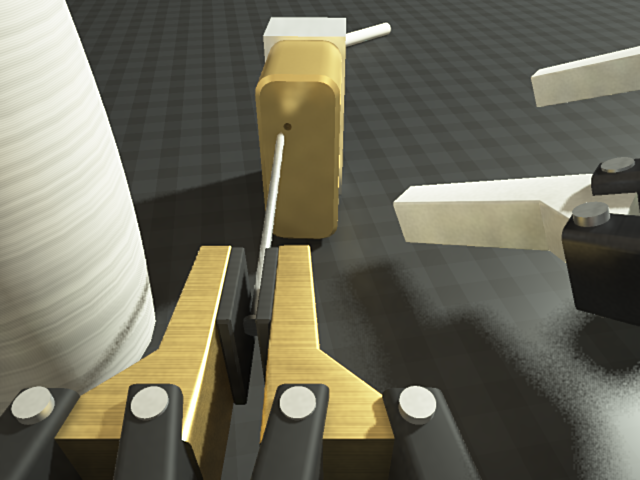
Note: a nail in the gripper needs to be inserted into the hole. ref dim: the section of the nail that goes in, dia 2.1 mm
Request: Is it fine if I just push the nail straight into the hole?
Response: No. Swing the nail's rear end 2° left, pivoting on its tip. Move the nail 1 mm right and 1 mm away from the camera. Then guide it straight in.
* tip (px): (281, 132)
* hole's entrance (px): (287, 126)
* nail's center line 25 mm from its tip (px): (274, 179)
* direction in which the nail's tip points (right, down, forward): [0.01, -0.65, 0.76]

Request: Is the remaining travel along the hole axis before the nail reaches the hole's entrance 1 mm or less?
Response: no
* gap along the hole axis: 5 mm
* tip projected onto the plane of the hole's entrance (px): (283, 123)
